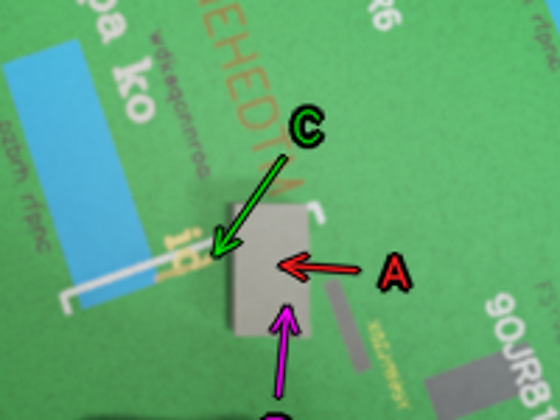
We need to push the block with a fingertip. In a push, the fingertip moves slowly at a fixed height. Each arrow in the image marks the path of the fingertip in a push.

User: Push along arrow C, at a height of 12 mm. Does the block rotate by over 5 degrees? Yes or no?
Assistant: Yes
